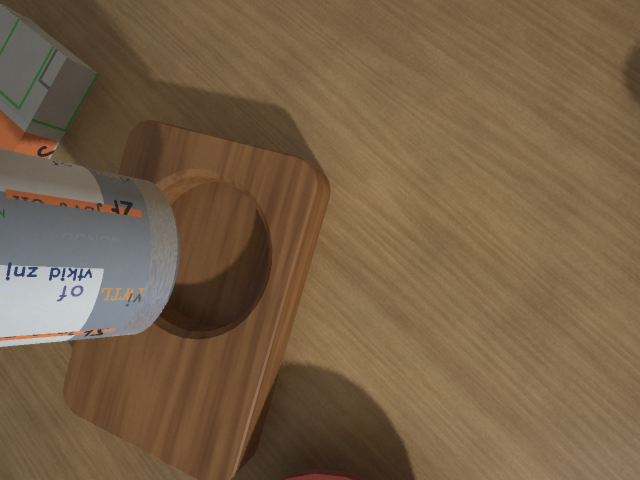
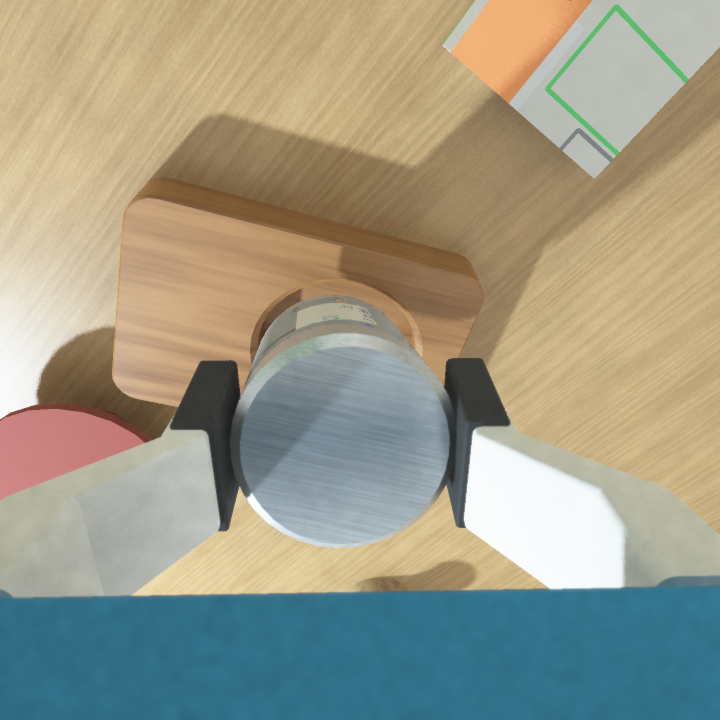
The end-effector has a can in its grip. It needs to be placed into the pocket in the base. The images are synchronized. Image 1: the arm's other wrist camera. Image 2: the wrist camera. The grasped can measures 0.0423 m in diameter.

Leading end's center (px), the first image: (139, 256)
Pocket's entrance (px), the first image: (193, 253)
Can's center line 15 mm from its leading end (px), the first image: (82, 253)
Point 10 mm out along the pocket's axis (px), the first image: (173, 253)
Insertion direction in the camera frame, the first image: [0.29, 0.03, 0.96]
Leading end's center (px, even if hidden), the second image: (332, 368)
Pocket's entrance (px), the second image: (336, 356)
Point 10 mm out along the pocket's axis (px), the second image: (336, 375)
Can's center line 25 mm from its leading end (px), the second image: (336, 394)
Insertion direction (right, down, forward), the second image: [-0.03, -0.56, 0.83]
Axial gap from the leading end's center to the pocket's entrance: 16.2 mm
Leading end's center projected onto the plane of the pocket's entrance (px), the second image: (333, 338)
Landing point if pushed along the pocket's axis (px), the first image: (175, 256)
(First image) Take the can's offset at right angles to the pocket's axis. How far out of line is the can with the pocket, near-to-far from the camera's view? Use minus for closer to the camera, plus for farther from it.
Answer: +6.7 mm
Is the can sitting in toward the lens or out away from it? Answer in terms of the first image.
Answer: out
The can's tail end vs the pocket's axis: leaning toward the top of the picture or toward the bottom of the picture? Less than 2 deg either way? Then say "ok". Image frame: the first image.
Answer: Up
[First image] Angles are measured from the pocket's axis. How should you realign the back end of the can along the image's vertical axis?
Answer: Tilt it down
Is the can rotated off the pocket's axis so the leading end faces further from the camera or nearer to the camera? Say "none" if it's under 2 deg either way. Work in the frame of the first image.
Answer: Nearer
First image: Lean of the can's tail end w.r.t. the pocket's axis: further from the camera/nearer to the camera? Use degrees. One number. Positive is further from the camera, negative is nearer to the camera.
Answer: 20.7
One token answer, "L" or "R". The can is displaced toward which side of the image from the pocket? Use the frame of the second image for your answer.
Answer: L
